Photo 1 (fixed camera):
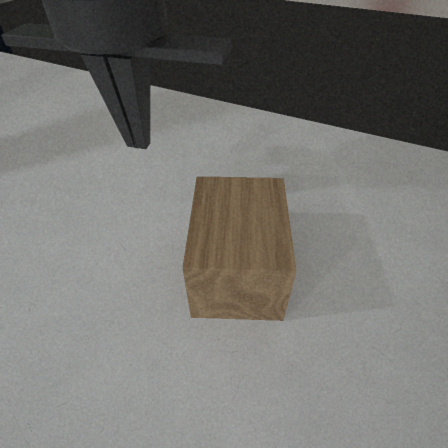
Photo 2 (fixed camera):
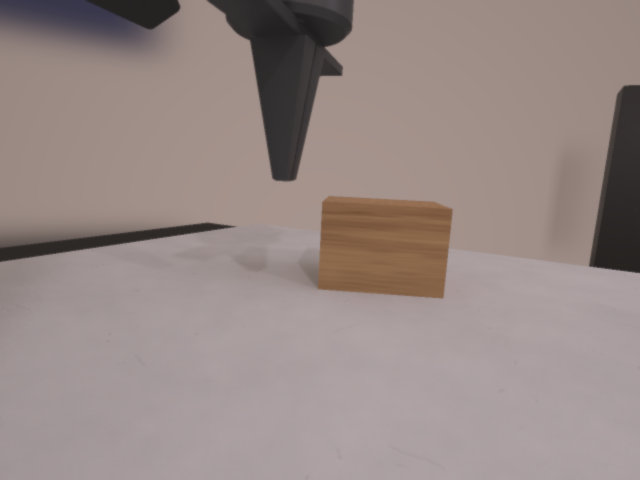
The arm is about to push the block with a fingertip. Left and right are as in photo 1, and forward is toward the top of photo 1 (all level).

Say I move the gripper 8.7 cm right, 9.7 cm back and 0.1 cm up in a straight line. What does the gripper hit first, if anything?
Nothing
